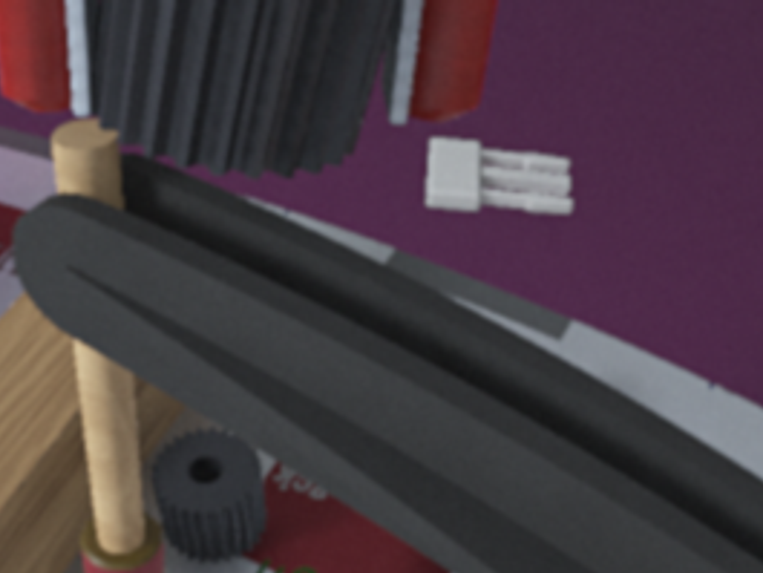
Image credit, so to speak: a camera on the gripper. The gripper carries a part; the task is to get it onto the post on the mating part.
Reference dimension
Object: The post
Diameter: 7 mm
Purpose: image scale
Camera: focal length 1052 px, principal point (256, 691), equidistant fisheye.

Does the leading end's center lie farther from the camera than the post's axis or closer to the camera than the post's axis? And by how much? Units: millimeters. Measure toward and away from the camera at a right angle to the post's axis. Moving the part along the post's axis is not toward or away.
Closer, 7.3 mm

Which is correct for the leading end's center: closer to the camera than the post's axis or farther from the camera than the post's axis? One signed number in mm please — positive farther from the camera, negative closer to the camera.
-7.3

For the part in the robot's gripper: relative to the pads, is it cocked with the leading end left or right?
Left

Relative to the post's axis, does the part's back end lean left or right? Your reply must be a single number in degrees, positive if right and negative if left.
9

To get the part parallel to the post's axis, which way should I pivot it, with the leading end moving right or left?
Right

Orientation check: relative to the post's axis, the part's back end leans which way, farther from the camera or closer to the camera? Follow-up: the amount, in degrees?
Farther, 1°

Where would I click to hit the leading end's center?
(224, 113)

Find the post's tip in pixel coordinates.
(85, 133)

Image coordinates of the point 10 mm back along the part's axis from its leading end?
(241, 23)

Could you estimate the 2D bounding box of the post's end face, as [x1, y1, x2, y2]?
[52, 119, 118, 149]

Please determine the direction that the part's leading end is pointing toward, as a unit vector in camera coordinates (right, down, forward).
[-0.18, 0.54, 0.82]

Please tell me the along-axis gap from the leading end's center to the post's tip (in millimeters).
5.6 mm

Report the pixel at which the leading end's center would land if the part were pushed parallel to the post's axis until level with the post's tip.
(223, 160)
